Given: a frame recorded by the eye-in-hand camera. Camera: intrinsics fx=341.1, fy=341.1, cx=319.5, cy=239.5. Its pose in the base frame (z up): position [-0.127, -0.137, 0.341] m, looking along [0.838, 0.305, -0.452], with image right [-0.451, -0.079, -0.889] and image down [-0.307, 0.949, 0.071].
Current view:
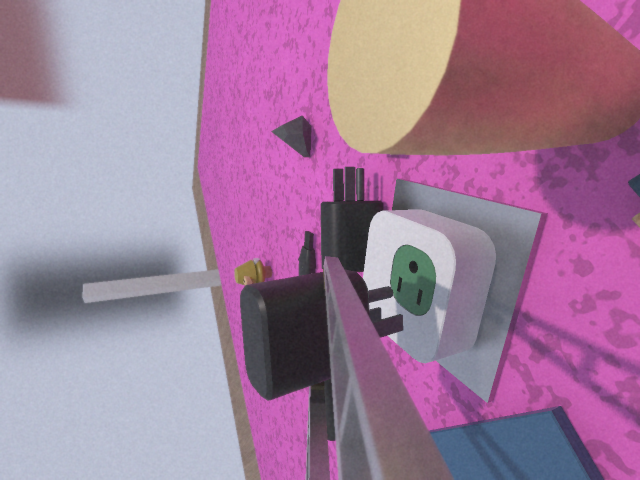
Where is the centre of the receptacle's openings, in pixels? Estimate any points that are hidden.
(411, 279)

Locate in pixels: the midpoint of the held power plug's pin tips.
(390, 305)

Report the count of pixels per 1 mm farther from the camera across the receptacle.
1.6

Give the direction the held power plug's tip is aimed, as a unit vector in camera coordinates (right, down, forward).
[0.86, -0.10, 0.51]

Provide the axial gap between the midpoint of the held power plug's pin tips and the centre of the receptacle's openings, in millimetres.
12.0 mm

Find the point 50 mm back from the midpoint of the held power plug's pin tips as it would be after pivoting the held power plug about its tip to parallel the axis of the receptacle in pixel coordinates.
(274, 329)

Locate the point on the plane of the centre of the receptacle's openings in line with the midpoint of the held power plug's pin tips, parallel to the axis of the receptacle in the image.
(413, 301)

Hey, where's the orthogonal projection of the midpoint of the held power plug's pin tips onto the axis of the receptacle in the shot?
(388, 283)

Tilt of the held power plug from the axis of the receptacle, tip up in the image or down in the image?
up

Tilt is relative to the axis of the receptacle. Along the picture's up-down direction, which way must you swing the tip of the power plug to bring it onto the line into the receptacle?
Downward

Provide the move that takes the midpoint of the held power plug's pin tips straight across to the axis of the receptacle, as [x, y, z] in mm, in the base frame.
[3.3, -8.5, 0.0]

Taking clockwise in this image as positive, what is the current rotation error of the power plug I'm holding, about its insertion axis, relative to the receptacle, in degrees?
-15.0°

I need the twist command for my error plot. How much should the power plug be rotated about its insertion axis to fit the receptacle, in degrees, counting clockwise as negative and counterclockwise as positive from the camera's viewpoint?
-15.0°

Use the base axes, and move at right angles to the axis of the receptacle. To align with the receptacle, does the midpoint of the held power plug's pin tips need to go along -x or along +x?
+x

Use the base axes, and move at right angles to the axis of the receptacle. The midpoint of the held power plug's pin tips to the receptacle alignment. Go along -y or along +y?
-y

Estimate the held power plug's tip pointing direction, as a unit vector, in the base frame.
[0.07, -0.01, -1.00]

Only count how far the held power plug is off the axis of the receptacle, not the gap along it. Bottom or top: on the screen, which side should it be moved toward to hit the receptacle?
top

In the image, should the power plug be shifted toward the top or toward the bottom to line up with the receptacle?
Toward the top

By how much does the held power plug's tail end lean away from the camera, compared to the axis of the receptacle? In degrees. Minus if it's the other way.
-3.1

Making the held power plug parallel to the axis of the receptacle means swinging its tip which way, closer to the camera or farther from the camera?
closer
